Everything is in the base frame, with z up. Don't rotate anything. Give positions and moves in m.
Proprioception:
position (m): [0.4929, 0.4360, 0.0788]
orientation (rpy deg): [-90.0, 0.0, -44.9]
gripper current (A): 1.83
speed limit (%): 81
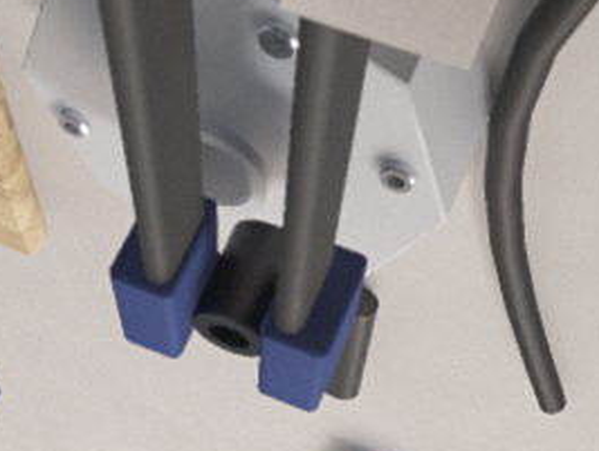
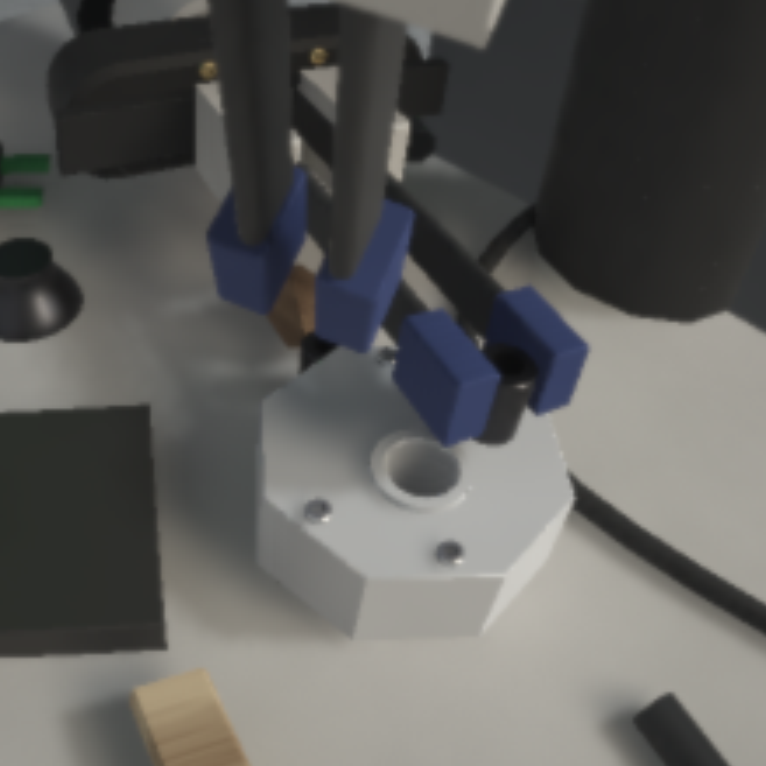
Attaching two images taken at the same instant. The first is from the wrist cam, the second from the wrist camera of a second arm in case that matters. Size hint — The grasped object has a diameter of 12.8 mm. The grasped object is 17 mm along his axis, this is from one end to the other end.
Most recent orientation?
[-90.0, 0.0, -44.9]

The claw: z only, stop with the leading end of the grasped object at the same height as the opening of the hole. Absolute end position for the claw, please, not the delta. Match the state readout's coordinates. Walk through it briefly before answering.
Now at [0.4929, 0.4360, 0.0788]
Move by [0.0000, 0.0000, -0.0078]
x: 0.4929 + 0.0000 = 0.4929
y: 0.4360 + 0.0000 = 0.4360
z: 0.0788 - 0.0078 = 0.0710
=> [0.4929, 0.4360, 0.0710]

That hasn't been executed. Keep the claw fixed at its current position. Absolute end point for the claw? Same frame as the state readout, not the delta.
[0.4929, 0.4360, 0.0788]
